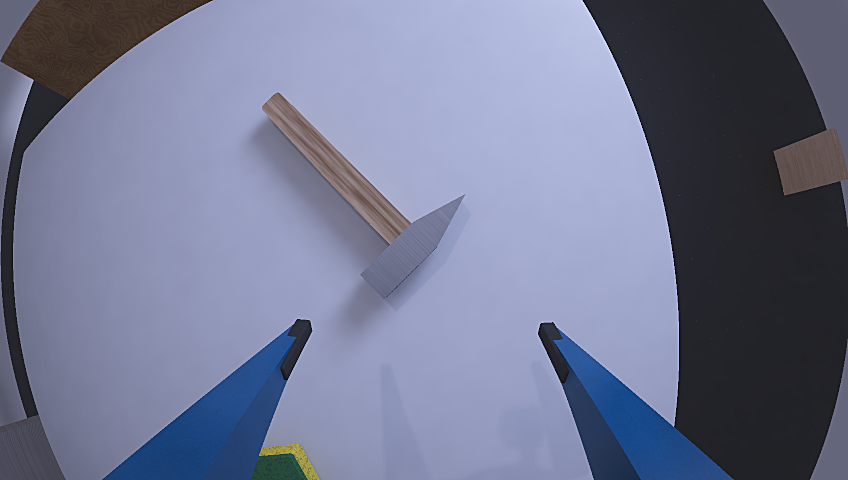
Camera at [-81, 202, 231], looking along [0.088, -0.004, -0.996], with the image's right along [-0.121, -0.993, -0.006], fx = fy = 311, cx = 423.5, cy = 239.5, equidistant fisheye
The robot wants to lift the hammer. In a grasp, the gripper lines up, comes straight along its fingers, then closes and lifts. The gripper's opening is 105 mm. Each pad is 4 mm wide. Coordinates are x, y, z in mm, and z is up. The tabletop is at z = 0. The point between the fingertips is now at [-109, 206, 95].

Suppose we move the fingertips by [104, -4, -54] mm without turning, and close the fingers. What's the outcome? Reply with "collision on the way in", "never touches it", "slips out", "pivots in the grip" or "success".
never touches it

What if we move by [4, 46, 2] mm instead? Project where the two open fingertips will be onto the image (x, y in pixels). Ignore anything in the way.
[228, 321] and [438, 337]

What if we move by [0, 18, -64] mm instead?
[320, 310] and [478, 314]
